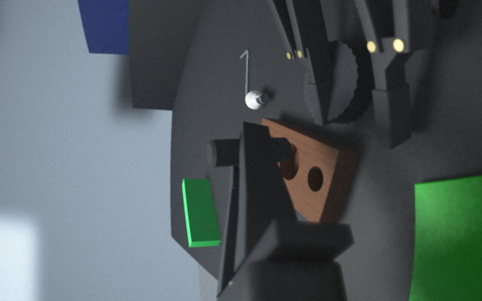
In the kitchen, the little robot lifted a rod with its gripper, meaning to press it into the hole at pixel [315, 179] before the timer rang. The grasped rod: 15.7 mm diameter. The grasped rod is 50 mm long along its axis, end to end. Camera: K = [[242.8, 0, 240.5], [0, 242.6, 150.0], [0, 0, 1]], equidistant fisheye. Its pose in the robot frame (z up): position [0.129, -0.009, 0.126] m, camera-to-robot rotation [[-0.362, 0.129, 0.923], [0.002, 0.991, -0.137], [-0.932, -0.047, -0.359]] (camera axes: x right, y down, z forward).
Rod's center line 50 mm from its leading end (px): (209, 153)
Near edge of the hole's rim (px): (323, 179)
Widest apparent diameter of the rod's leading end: 19 px
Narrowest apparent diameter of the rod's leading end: 10 px
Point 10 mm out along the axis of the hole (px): (303, 179)
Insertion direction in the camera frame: [0.93, 0.05, 0.36]
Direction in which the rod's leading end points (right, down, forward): [0.92, -0.05, 0.38]
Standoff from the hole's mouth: 24.7 mm
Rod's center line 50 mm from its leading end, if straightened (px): (209, 145)
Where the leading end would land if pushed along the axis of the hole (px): (316, 151)
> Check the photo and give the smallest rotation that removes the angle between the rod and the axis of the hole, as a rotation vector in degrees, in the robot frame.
[6, 1, 0]
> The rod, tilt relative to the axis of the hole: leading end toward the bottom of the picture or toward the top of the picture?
Up
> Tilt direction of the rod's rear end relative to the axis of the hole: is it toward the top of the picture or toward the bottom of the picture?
Down
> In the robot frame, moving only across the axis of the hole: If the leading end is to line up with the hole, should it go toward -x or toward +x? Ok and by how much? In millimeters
+x, 2.6 mm
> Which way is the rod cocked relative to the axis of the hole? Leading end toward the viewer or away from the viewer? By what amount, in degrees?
Away, 1 degree
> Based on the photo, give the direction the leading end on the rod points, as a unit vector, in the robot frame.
[0.01, -0.10, -1.00]
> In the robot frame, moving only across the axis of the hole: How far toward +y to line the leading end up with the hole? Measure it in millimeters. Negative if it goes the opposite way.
19.0
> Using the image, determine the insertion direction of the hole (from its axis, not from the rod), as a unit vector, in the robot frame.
[0.00, 0.00, -1.00]
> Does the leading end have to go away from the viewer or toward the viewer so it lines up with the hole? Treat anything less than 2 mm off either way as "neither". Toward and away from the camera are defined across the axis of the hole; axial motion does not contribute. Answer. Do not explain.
neither
